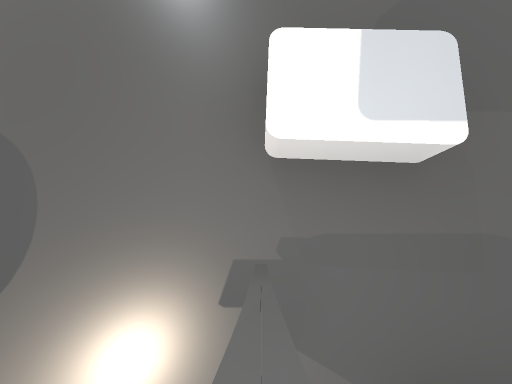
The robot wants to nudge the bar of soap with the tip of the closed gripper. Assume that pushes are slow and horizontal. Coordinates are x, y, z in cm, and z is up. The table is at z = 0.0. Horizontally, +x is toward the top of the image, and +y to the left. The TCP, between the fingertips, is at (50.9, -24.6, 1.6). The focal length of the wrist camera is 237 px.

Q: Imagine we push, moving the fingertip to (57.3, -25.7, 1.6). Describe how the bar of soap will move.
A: It slides, and turns clockwise by about 10° (seen from above).

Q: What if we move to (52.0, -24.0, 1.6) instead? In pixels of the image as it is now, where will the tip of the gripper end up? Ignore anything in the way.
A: (246, 239)

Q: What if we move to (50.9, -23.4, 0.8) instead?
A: (234, 264)
